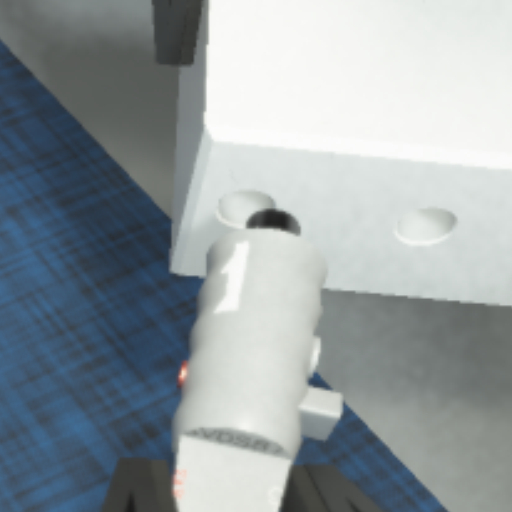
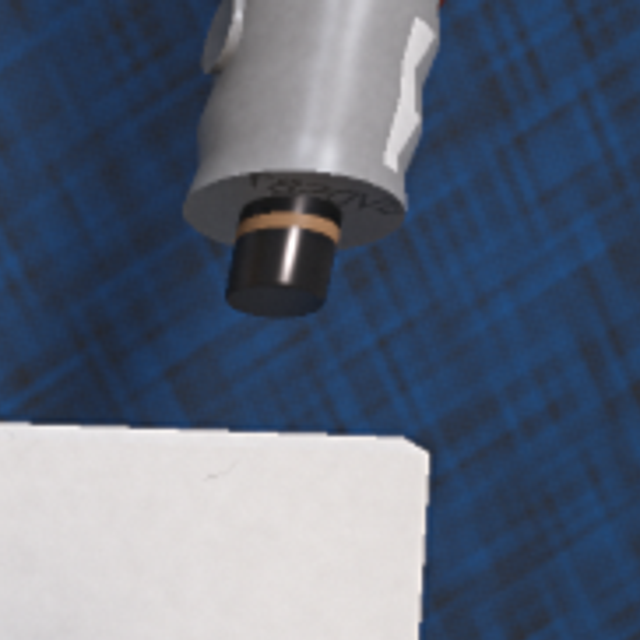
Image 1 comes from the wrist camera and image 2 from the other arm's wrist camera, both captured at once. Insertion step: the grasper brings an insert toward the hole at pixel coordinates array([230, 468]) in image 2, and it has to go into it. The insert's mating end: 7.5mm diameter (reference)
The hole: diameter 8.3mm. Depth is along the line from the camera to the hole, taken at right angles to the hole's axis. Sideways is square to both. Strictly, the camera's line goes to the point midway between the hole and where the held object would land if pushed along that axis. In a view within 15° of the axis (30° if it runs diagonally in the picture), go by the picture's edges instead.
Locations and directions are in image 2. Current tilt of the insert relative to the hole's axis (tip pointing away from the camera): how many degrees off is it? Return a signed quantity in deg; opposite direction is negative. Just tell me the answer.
-3
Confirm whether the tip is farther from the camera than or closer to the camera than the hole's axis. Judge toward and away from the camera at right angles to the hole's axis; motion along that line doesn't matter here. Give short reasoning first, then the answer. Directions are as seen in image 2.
Image 2: tip at [274, 302], hole at [230, 468]
Image 1: tip at [273, 226], hole at [245, 209]
Let g be the gap along the axis, d the offset away from image 2's camera, and s the offset to the right in image 2
s ≈ 2.7 mm
In image 2 it looks 12.4 mm out along the axis: 0.98 g - 0.18 d = 12.4
In image 1 it looks 2.2 mm out along the axis: 0.79 g + 0.5 d - 0.34 s = 2.2
Solving: g = 10.7 mm, d = -10.7 mm
So: Closer
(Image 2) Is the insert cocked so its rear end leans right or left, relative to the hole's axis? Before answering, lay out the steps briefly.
Tip at [274, 302]
20 mm back along its center line: [324, 41]
If it were straight, that would be at [287, 37]
The difference has a component of 37.2 px right
At about 14.24 px/mm, that's 37.2 / 14.24 = 2.6 mm
Its rear end leans asin(2.6 / 20) = 7° that way, so its tip points left
So: Right
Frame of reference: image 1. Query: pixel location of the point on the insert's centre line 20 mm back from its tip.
[250, 351]
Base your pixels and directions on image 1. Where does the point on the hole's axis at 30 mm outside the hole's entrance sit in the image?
[242, 387]
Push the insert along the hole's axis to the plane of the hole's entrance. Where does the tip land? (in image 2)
[266, 442]
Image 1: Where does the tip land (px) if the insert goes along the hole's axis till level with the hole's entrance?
[273, 162]
